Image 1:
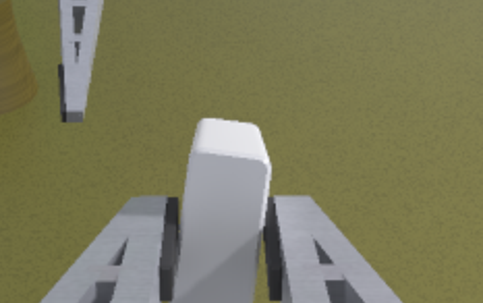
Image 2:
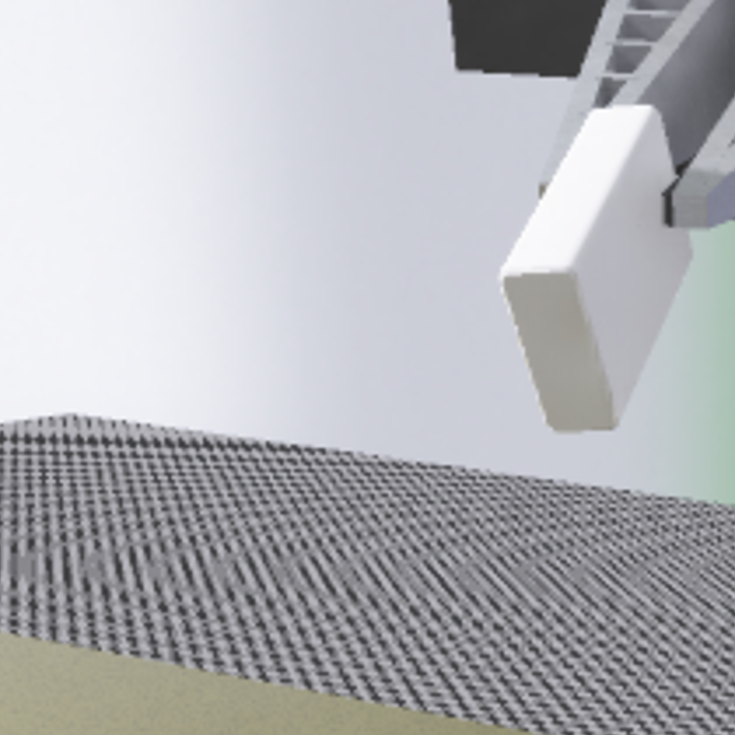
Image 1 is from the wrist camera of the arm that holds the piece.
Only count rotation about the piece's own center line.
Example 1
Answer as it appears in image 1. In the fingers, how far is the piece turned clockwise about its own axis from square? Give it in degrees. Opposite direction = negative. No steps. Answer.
8
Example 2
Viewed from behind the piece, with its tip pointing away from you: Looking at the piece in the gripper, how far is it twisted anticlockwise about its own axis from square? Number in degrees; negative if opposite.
-8
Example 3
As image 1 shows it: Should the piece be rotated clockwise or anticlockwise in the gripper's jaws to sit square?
anticlockwise
